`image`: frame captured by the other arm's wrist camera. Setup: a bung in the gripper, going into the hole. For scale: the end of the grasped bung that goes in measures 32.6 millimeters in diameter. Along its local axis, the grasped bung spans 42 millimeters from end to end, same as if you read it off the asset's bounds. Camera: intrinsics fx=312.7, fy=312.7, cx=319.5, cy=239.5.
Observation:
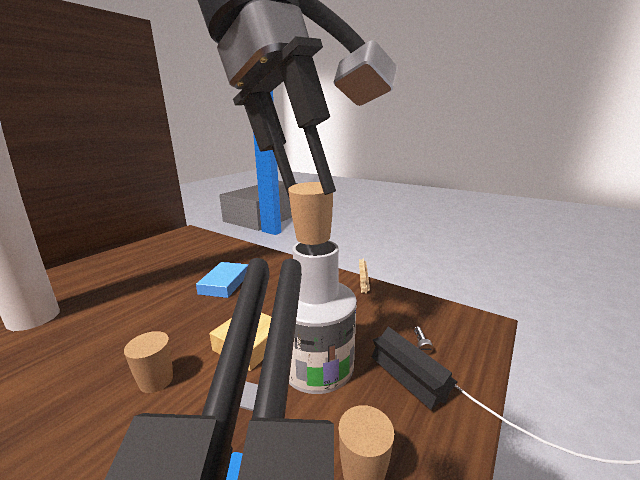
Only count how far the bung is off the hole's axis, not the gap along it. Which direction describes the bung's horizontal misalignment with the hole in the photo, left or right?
Left

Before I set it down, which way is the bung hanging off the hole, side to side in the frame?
Left

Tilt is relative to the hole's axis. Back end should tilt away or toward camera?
away

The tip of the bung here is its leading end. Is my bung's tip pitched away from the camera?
Yes.

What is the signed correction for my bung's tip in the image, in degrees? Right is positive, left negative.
-2°
